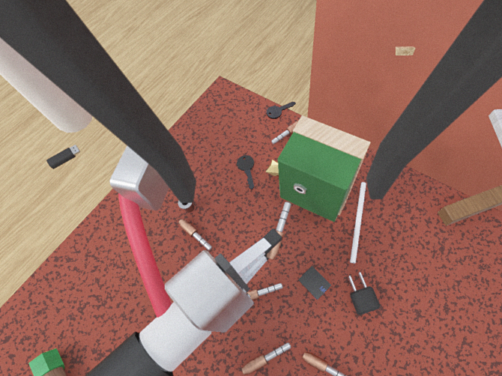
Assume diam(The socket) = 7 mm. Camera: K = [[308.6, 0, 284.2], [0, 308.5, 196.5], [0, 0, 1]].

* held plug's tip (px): [288, 202]
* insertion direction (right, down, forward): [0.45, -0.81, 0.37]
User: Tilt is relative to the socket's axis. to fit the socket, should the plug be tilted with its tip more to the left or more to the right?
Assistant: right
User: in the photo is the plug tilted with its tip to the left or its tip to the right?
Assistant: left
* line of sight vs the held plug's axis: 78°
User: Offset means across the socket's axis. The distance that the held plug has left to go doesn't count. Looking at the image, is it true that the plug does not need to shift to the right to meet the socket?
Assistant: No
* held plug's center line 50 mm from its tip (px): [272, 252]
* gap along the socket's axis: 16.5 mm
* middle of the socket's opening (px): [299, 189]
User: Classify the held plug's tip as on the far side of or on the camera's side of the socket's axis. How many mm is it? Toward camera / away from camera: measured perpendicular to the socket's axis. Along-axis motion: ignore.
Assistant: Can't tell exactly from this view: probably between 5.0 mm to the camera's side and 6.0 mm to the far side. A closer look or another angle would help.
